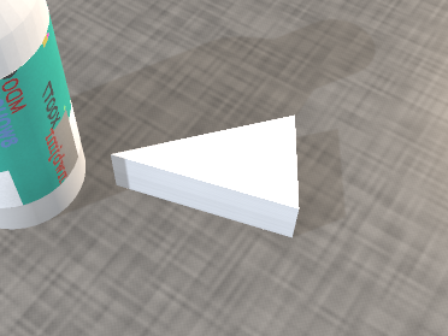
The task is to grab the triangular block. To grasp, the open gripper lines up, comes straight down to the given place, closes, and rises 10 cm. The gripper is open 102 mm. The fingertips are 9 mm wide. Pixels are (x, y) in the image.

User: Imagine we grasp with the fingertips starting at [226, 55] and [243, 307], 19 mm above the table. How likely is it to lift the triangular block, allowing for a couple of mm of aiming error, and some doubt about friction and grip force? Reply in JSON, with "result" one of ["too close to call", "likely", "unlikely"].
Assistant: {"result": "too close to call"}
